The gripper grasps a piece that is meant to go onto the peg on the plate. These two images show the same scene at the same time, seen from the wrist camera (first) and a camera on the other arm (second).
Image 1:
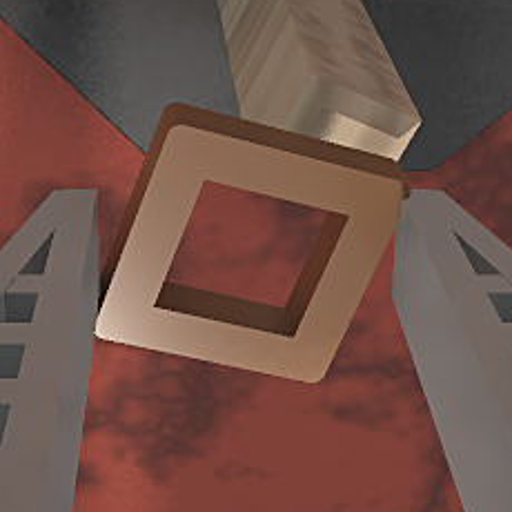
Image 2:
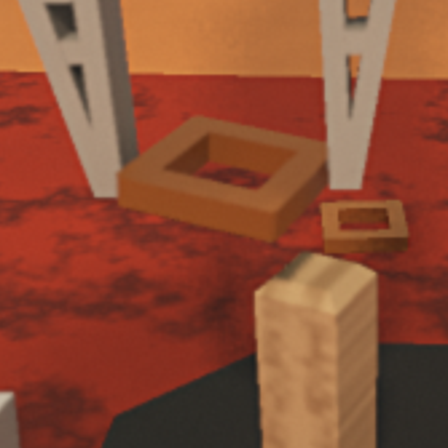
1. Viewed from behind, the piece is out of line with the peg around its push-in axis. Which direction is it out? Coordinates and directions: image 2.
Counterclockwise
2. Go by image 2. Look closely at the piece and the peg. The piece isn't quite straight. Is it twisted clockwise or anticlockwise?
anticlockwise
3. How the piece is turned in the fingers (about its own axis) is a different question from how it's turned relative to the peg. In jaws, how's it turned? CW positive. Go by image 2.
+19°
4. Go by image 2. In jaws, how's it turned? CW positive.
+19°
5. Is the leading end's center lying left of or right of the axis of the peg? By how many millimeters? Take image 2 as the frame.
Left, 10.8 mm
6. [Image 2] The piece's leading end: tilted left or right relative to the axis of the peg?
Left
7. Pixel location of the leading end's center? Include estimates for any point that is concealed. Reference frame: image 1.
[242, 233]
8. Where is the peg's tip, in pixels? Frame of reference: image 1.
[340, 158]
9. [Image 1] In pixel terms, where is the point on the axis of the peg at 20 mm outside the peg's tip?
[379, 270]
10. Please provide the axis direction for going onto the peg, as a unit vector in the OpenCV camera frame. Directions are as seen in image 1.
[-0.04, -0.40, 0.92]
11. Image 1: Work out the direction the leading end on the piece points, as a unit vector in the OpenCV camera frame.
[-0.11, -0.42, 0.90]
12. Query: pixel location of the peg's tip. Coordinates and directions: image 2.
[316, 270]
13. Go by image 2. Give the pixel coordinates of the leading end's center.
[231, 190]
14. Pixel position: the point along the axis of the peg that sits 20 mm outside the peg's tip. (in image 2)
[312, 135]
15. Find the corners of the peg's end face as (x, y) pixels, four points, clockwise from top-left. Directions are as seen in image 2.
[273, 277], [304, 251], [357, 263], [329, 291]
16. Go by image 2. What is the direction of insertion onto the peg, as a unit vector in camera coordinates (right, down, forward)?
[-0.01, 0.87, 0.49]
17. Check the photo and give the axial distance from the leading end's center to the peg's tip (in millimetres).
12.5 mm
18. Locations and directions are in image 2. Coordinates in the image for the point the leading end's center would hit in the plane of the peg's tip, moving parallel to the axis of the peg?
[237, 272]
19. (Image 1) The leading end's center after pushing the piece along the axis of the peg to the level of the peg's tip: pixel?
[231, 167]
